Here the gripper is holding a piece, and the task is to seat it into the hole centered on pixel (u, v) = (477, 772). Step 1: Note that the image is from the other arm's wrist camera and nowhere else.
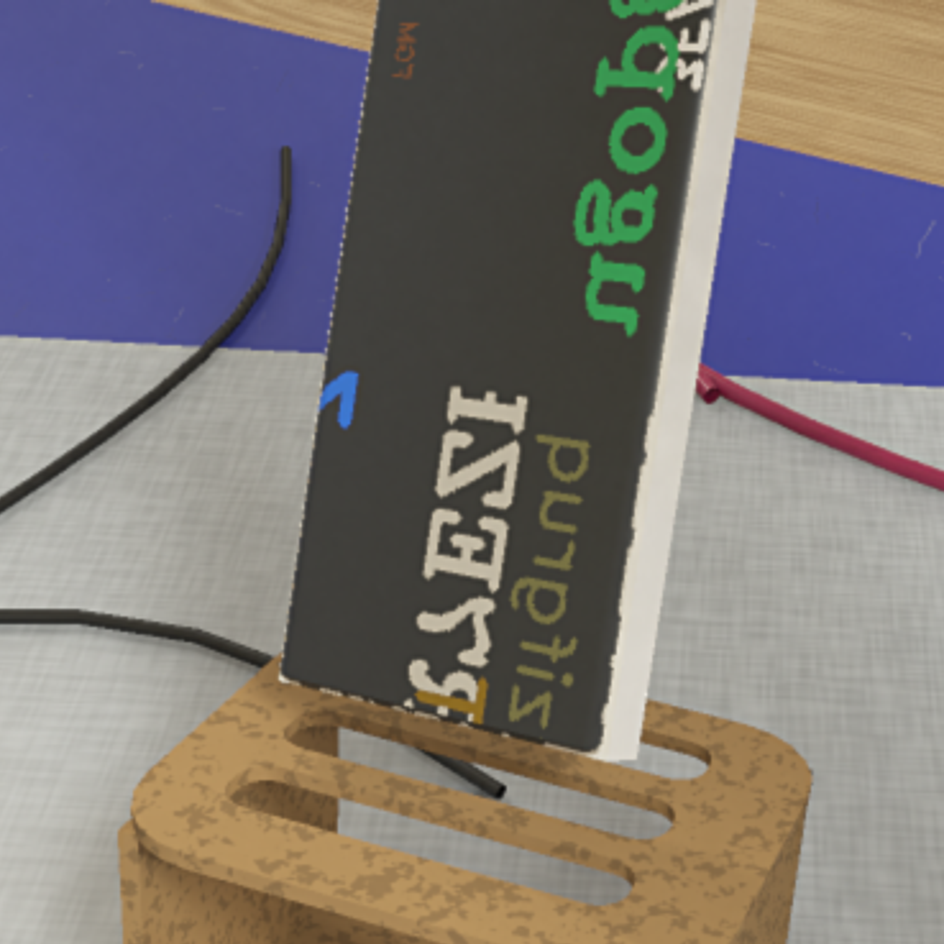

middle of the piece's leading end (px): (447, 717)
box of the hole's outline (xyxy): [284, 711, 674, 838]
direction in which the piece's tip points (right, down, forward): [-0.16, 0.99, 0.06]
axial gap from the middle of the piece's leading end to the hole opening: 13.0 mm
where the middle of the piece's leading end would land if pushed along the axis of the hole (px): (443, 799)
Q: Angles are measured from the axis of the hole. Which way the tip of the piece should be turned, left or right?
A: It should be turned to the right.
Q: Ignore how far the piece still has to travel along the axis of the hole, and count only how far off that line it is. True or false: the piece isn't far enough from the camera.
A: True
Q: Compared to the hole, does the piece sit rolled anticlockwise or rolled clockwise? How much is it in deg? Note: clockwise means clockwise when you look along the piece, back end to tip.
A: clockwise, 16°
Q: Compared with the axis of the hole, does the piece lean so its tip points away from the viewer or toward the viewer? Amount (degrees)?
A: toward, 24°
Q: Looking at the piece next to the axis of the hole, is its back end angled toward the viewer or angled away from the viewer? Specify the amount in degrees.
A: away, 24°
